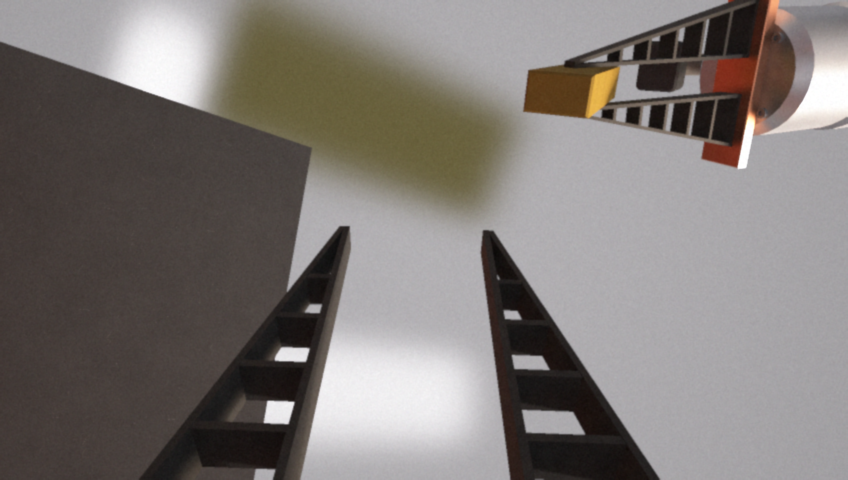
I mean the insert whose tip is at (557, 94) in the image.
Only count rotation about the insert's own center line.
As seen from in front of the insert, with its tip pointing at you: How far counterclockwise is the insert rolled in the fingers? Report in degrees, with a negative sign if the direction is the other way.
-4
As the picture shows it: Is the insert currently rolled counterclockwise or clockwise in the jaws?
Clockwise
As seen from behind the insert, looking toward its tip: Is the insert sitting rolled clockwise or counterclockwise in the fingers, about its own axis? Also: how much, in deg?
Counterclockwise, 4°
